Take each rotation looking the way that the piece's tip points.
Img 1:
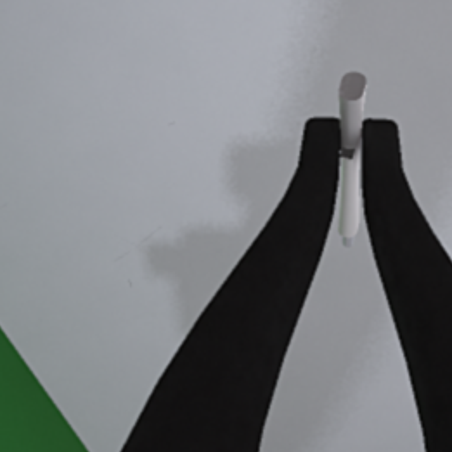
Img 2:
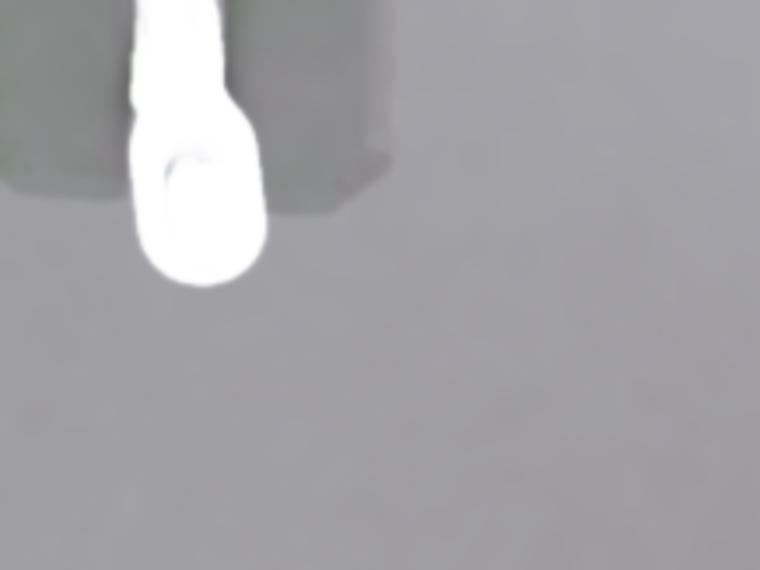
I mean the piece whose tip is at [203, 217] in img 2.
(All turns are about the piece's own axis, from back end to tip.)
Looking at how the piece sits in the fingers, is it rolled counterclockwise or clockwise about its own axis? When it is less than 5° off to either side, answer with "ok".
clockwise

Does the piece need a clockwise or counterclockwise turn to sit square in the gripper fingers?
counterclockwise
